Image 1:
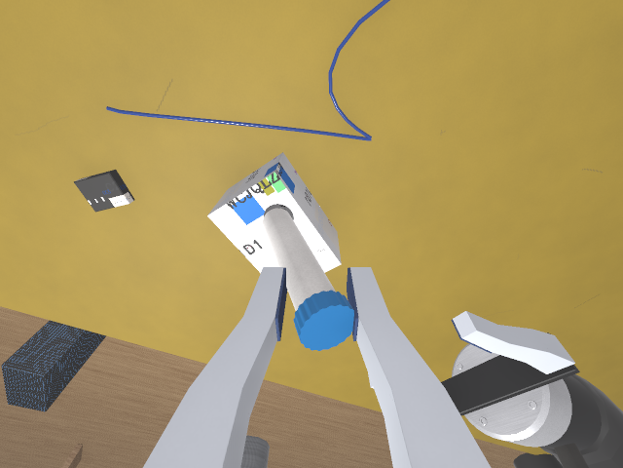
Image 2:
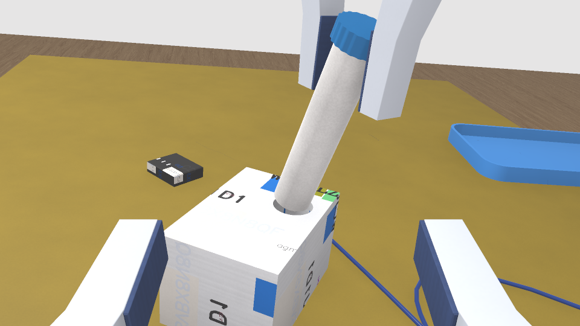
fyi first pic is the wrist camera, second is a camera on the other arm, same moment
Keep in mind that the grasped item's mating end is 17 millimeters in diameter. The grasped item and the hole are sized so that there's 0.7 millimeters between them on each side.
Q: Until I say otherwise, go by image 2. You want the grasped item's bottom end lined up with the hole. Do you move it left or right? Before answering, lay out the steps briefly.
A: Tip at (291, 199), hole at (293, 205)
Gap along the axis ≈ 2.7 mm
Pushed straight in, it lands at (291, 204)
Its miss has a component of 2.1 px left
Scale that way ≈ 2.19 px/mm
Offset = 2.1 / 2.19 = 1.0 mm
Final answer: Right
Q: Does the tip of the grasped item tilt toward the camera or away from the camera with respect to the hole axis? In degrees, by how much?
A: Away, 15°
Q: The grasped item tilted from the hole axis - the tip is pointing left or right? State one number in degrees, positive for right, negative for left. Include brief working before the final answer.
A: Tip at (291, 199)
50 mm back along its center line: (329, 111)
If it were straight, that would be at (304, 93)
The difference has a component of 26.5 px right
At about 2.48 px/mm, that's 26.5 / 2.48 = 10.7 mm
Its tail end leans asin(10.7 / 50) = 12° that way, so its tip points left
Final answer: -12
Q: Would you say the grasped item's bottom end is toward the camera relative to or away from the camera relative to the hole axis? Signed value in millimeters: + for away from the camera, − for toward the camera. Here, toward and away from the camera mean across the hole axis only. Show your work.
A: Image 2: tip at (291, 199), hole at (293, 205)
Image 1: tip at (276, 220), hole at (278, 217)
Let g be the gap along the axis, d the offset away from image 2's camera, and s the offset to the right in image 2
s ≈ -0.9 mm
In image 2 it looks 2.5 mm out along the axis: 0.88 g + 0.48 d = 2.5
In image 1 it looks -0.7 mm across the axis (right is positive): -0.93 d + 0.37 s = -0.7
Solving: g = 2.6 mm, d = 0.4 mm
Final answer: +0.4
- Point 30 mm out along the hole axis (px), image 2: (300, 144)
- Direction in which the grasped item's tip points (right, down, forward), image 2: [-0.30, 0.73, 0.62]
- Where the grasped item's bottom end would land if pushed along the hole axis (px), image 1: (277, 218)
